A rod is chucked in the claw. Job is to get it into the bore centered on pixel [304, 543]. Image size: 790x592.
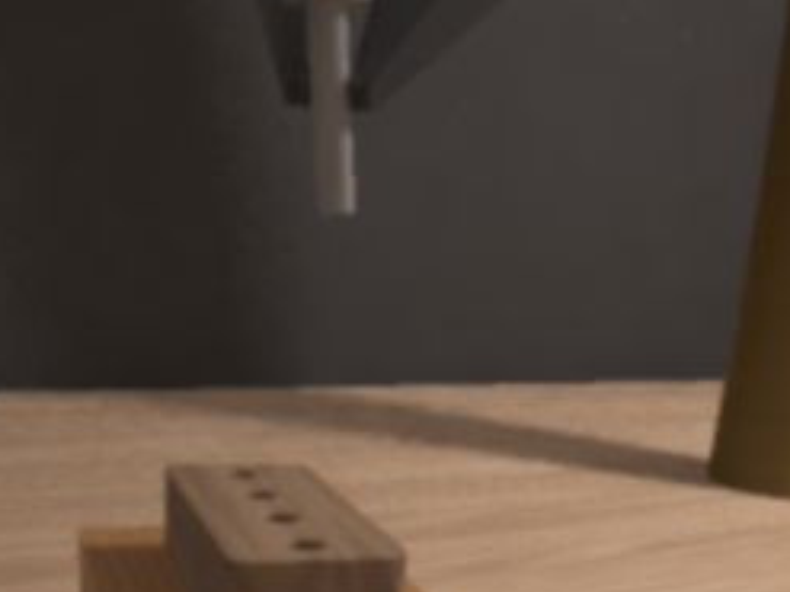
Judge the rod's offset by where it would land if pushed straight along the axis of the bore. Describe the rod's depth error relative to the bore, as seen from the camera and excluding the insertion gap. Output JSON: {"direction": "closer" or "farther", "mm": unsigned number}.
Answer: {"direction": "farther", "mm": 11}

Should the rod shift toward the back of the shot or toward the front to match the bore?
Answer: Toward the front

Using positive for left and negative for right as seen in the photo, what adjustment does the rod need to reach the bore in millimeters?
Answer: +2 mm

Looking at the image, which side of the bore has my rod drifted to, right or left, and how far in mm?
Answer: Right, 2 mm

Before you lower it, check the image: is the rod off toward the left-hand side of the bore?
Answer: No

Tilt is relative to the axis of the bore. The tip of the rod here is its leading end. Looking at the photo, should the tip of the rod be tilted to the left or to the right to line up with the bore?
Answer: To the left.
